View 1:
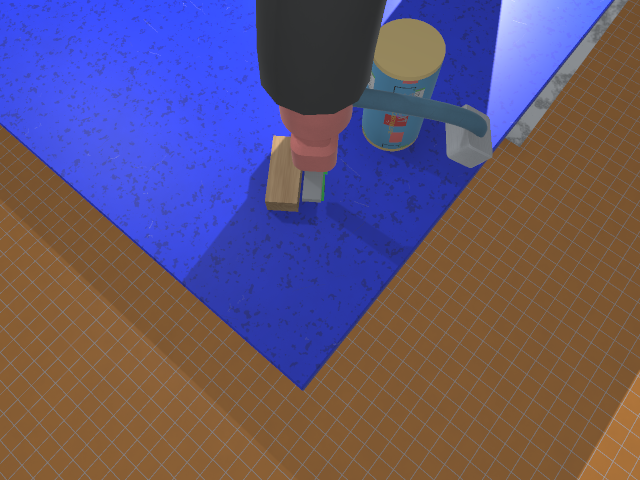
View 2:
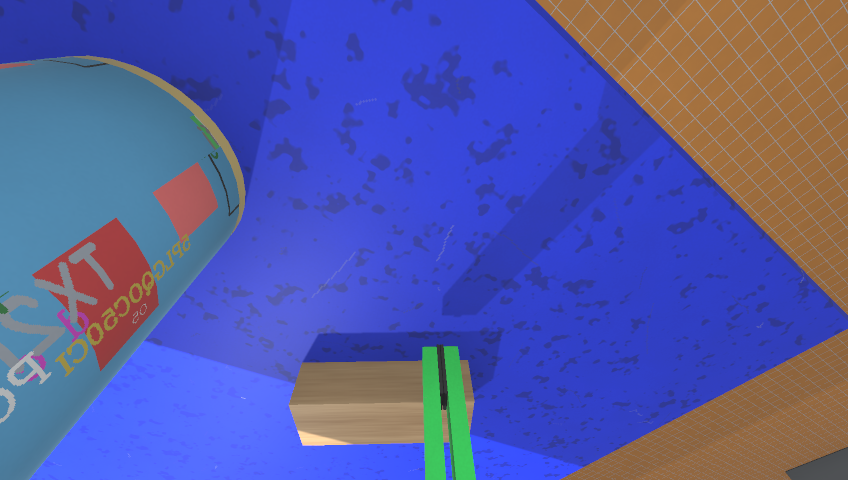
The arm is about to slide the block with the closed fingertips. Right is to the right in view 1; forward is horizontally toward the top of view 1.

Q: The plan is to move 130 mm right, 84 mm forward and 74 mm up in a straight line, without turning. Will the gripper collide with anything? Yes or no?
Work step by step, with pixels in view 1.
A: Path of the gripper's tip: (319, 195) to (454, 80)
Height above the table: 13 mm to 87 mm
After 108 mm, a finger hits the can at (396, 118).
Answer: Yes
